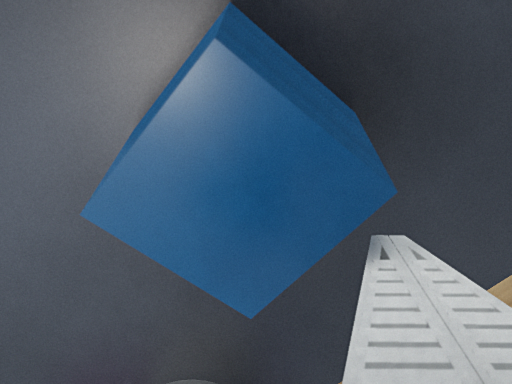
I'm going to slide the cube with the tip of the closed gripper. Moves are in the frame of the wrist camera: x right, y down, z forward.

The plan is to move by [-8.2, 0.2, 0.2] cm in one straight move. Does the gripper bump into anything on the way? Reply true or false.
true

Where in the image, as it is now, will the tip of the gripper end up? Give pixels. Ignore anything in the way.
[37, 255]

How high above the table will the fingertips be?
2.0 cm

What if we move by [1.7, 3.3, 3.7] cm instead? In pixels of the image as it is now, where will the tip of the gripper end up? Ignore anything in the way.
[404, 337]

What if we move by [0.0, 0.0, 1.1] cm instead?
[373, 241]
